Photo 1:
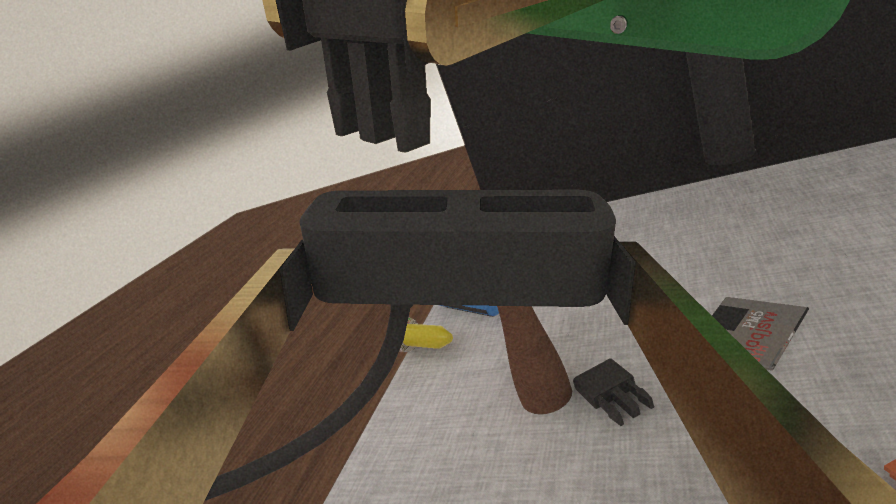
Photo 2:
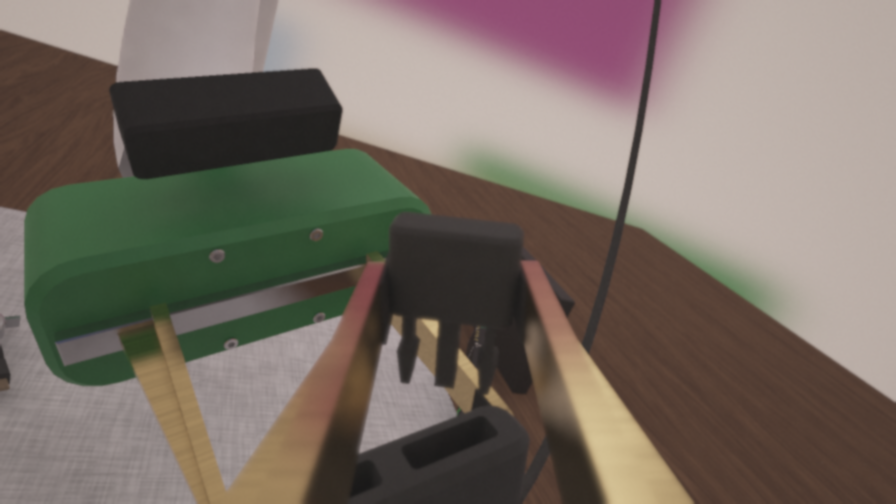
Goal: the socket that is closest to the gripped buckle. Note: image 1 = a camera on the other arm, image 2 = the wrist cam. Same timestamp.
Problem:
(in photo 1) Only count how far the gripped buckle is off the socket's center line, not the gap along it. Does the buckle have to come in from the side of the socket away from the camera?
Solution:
No
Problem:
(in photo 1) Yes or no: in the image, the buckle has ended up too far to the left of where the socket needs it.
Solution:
Yes
